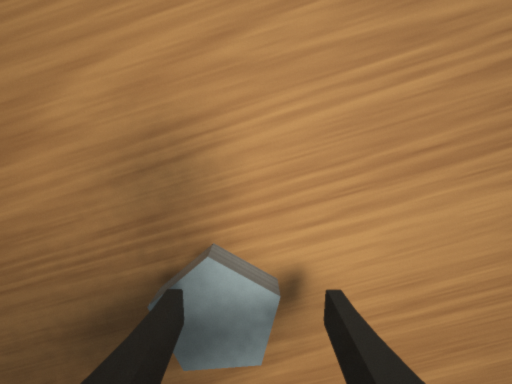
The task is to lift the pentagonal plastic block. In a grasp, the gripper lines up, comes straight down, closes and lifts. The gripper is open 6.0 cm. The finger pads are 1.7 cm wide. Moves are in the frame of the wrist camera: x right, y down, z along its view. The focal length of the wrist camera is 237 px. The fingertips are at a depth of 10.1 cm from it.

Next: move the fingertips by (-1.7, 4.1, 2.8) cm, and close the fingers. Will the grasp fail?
No
